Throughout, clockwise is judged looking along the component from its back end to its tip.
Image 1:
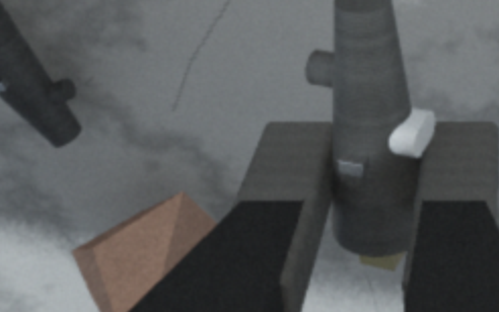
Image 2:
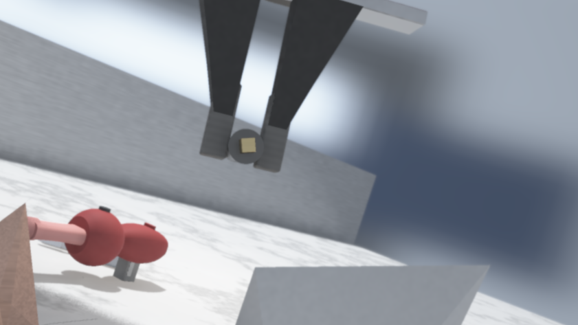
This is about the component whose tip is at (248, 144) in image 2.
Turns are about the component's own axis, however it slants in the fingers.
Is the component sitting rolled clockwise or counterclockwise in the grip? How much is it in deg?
clockwise, 17°

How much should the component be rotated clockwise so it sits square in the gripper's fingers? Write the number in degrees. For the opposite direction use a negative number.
-17
